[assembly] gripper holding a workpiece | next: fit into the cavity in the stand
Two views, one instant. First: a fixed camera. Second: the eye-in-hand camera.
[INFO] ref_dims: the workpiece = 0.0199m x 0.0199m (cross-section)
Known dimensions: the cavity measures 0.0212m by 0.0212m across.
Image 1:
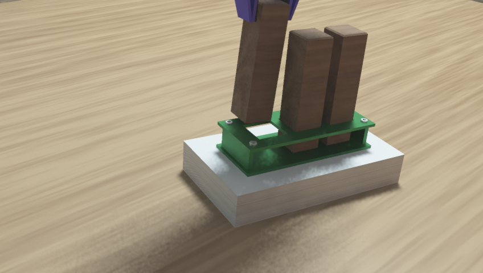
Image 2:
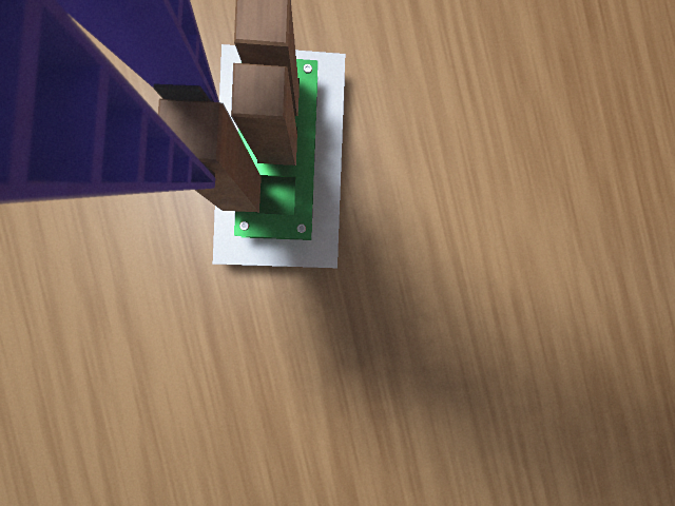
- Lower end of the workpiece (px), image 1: (250, 117)
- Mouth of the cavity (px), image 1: (265, 129)
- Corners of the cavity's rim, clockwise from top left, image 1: (242, 125), (270, 120), (287, 133), (259, 139)
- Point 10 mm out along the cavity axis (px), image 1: (266, 115)
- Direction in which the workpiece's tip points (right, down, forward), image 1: [-0.13, 0.90, 0.42]
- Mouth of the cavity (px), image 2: (275, 194)
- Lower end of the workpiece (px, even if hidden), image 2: (241, 193)
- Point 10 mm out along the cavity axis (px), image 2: (273, 191)
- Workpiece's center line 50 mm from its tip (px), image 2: (214, 161)
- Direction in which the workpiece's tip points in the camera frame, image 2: [-0.07, 0.08, 0.99]
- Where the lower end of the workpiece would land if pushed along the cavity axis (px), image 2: (242, 193)
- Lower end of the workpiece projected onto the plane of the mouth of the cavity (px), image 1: (250, 118)
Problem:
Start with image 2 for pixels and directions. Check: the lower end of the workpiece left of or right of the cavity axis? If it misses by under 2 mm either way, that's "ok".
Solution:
Left
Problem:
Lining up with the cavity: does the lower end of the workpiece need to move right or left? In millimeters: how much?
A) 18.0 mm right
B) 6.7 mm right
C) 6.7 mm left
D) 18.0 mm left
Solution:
A
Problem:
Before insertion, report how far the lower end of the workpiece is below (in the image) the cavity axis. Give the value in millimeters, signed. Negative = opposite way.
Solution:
-0.3
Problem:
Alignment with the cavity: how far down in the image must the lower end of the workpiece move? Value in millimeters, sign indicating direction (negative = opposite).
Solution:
0.3
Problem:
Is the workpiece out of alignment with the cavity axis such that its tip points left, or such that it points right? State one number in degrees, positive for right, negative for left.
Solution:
0
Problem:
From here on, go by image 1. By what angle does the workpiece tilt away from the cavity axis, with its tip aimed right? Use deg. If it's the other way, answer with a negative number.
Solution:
-3
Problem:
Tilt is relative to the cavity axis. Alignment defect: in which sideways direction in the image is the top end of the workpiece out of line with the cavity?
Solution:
Right
